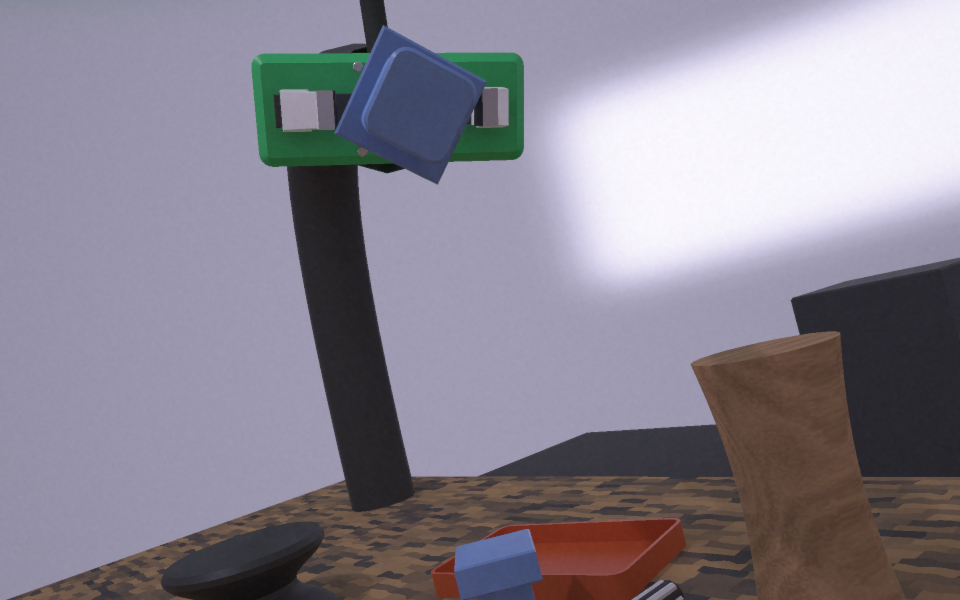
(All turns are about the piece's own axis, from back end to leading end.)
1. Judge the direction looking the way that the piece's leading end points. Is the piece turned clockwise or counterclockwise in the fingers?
counterclockwise
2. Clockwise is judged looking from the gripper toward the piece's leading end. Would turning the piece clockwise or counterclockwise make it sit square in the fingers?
clockwise
